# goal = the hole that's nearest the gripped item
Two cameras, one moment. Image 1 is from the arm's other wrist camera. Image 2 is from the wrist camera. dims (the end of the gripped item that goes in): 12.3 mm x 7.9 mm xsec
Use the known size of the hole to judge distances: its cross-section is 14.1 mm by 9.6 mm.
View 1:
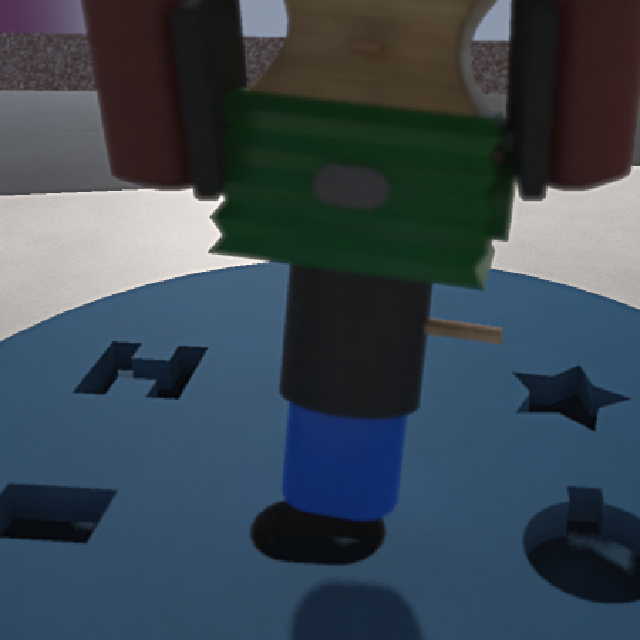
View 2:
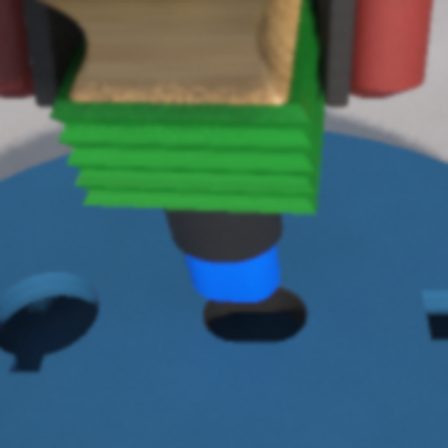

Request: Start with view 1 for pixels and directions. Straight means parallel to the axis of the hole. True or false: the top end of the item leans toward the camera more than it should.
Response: False
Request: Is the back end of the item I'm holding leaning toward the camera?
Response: No.
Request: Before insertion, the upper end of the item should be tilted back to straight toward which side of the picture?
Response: Left
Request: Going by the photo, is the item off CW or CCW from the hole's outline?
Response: It's off 6° CW.
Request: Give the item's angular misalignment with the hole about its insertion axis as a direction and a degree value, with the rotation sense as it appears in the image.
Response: clockwise 6 deg
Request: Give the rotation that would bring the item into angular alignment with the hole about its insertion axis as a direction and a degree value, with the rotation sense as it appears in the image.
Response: anticlockwise 6 deg
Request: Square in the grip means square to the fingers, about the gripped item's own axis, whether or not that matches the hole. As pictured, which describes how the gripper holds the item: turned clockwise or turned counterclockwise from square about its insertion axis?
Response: It's held turned clockwise from square.
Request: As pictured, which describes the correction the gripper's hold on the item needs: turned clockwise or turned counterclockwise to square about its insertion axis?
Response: It needs to be turned counterclockwise.
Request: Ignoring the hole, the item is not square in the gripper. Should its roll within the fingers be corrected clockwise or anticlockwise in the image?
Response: Anticlockwise
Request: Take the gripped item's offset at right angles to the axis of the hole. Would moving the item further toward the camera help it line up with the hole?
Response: No
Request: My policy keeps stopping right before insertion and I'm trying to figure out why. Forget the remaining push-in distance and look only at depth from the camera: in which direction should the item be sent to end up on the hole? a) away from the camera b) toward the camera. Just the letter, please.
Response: a
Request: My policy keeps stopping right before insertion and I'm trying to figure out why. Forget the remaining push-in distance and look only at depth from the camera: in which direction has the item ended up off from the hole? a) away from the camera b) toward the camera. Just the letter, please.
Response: b
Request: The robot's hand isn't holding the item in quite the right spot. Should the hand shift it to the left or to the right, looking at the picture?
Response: It should shift it to the left.
